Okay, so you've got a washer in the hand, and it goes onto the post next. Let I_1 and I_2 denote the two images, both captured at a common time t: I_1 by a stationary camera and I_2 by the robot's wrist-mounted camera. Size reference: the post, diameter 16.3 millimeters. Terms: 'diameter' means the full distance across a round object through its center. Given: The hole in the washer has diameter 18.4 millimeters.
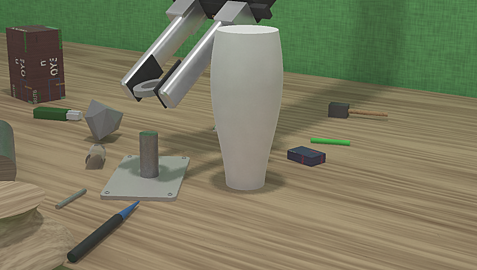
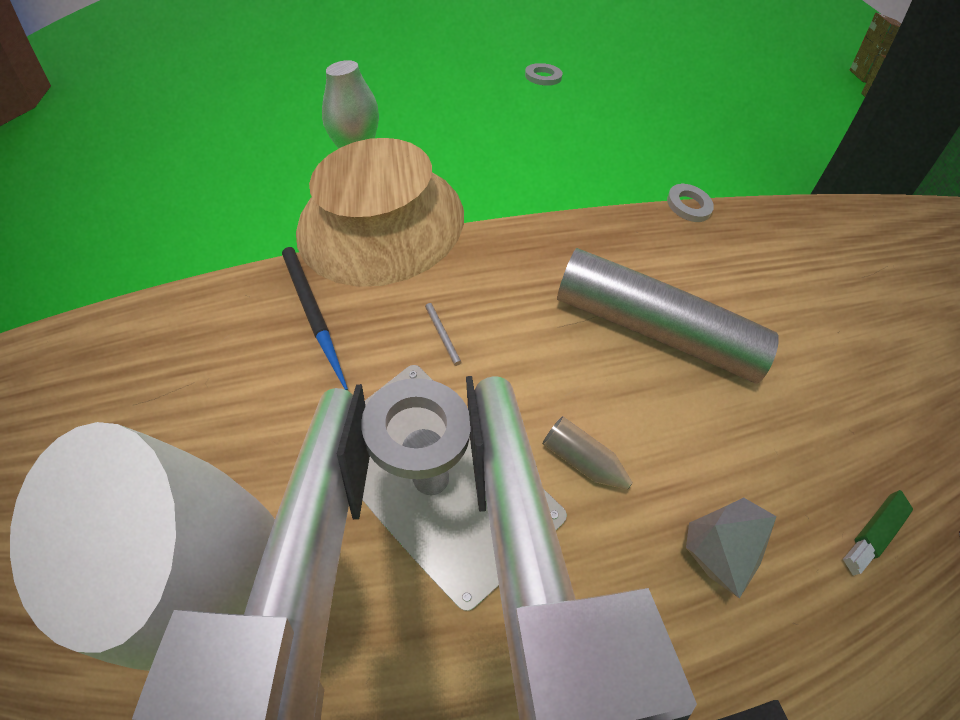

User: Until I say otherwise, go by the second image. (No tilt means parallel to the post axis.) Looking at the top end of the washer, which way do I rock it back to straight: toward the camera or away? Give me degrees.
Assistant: Toward the camera, 9°

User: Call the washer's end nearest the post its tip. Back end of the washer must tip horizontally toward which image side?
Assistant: Left

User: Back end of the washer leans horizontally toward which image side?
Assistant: Right

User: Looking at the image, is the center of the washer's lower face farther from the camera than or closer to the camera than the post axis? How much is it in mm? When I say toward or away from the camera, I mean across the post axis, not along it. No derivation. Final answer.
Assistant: Closer, 7 mm

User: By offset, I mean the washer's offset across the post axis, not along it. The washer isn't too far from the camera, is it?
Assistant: No, it isn't.
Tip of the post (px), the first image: (148, 133)
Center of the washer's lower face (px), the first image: (153, 91)
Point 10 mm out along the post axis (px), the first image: (148, 122)
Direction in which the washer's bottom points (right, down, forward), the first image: [0.18, 0.92, 0.35]
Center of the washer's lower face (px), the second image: (416, 432)
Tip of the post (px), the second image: (423, 449)
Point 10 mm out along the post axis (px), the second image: (420, 439)
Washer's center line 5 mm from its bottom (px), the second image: (416, 423)
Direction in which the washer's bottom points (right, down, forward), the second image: [-0.09, 0.65, 0.76]
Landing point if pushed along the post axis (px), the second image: (426, 467)
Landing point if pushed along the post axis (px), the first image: (154, 131)

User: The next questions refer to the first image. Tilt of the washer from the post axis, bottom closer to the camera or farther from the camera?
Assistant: Farther
